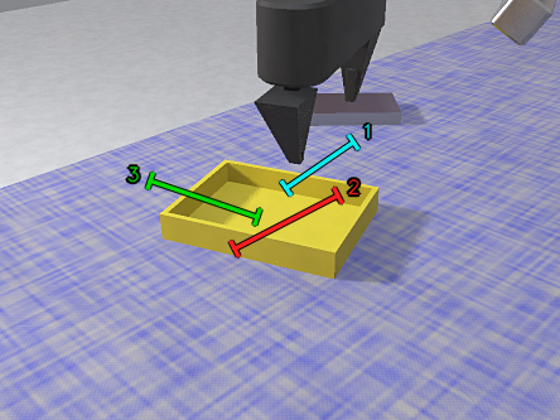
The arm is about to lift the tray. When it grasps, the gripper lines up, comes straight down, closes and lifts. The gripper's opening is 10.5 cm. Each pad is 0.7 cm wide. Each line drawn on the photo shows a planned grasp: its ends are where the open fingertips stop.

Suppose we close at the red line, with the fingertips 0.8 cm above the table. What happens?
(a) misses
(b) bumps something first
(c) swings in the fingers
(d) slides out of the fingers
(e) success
b
